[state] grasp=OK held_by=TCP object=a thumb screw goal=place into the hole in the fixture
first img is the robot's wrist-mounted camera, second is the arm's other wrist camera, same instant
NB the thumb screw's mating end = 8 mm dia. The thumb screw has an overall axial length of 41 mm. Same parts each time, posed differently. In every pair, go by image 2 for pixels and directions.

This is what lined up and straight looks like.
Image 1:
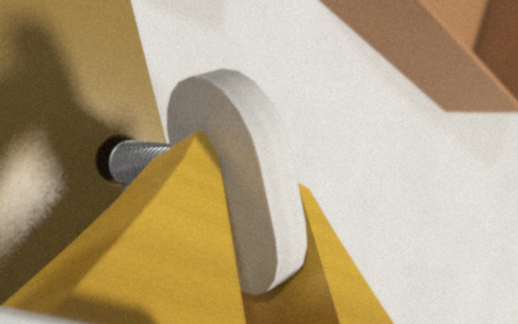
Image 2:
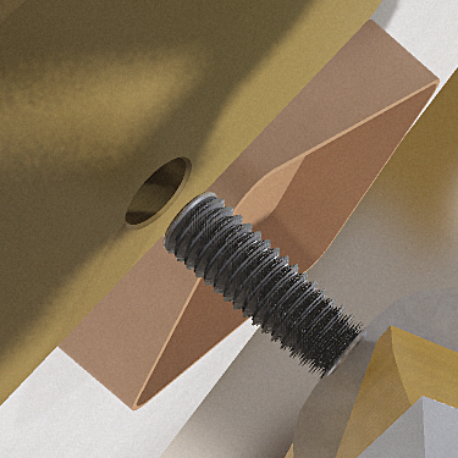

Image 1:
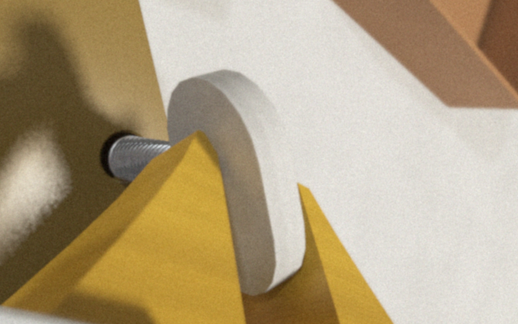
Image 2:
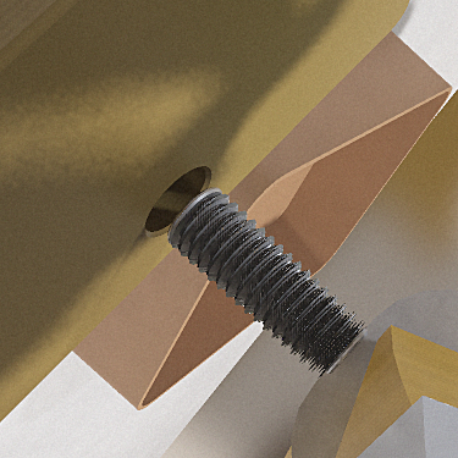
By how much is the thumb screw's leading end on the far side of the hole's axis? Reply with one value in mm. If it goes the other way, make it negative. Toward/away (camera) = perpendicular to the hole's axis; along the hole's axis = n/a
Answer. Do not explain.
0
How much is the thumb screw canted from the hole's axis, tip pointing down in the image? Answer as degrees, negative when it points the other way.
0
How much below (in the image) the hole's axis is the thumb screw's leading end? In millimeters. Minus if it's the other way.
0
